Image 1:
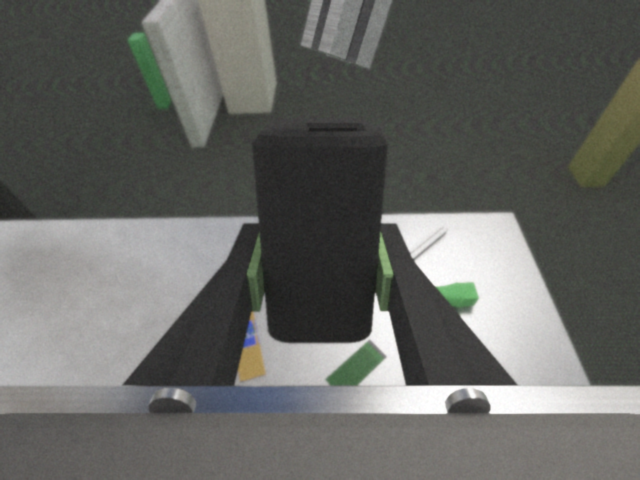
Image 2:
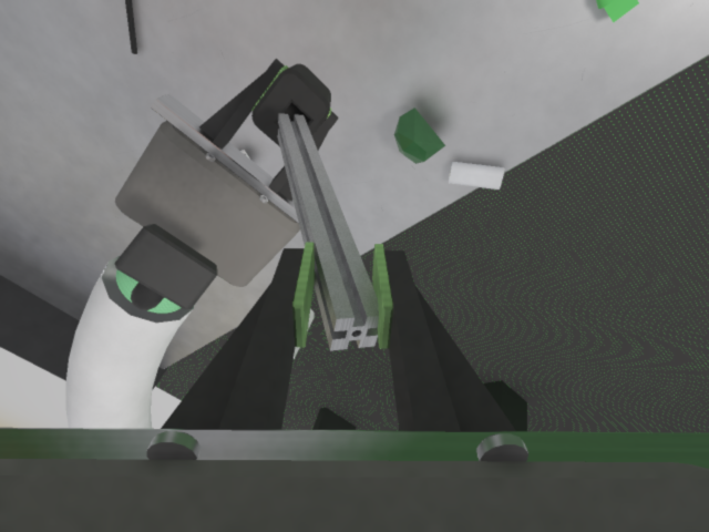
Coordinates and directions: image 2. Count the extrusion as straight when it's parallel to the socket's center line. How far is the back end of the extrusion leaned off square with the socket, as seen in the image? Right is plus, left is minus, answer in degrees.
12°
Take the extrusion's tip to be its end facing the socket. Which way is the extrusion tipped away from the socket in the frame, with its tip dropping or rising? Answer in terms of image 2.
rising
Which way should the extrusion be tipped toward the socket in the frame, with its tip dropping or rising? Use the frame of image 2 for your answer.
dropping
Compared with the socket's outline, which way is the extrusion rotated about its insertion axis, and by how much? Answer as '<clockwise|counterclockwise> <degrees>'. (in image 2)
counterclockwise 35
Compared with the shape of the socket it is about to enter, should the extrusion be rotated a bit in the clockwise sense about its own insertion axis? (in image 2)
Yes
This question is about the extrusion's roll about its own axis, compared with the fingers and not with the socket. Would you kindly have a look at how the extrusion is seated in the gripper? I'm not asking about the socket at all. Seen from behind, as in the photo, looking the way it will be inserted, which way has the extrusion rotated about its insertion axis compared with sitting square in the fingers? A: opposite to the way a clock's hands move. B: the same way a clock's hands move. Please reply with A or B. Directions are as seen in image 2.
B
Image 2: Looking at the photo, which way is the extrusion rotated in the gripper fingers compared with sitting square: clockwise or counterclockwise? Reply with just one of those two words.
clockwise
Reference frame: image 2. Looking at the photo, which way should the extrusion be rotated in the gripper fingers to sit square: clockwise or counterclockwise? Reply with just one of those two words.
counterclockwise
